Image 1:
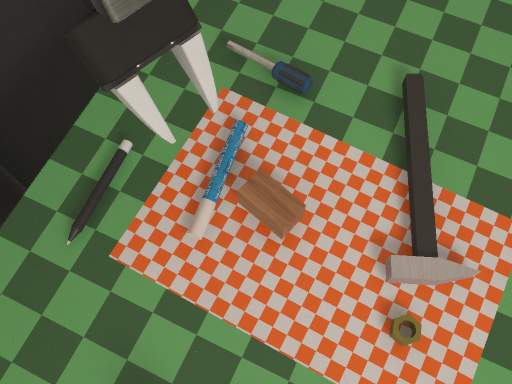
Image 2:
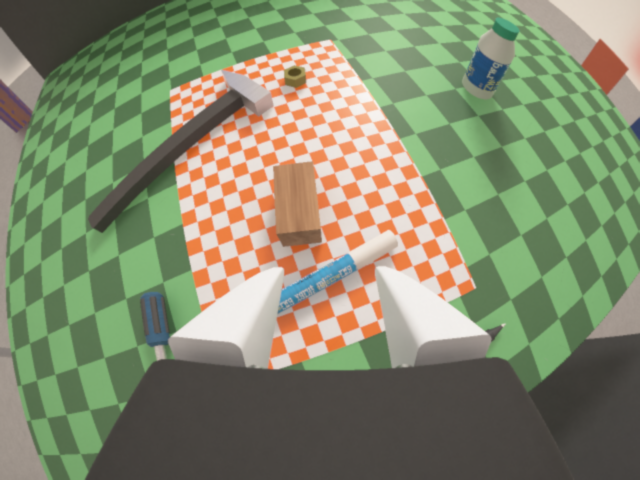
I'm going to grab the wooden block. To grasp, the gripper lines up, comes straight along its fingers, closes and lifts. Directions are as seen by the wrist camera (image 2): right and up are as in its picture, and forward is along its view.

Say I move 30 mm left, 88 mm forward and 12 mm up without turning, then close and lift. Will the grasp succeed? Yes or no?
No

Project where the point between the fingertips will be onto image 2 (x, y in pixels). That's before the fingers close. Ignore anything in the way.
[286, 243]

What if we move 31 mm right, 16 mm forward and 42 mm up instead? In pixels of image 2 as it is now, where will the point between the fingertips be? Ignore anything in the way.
[386, 189]

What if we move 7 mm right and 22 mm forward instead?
[341, 267]

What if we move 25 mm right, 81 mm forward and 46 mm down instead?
[357, 319]

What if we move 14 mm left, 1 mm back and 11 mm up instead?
[299, 247]
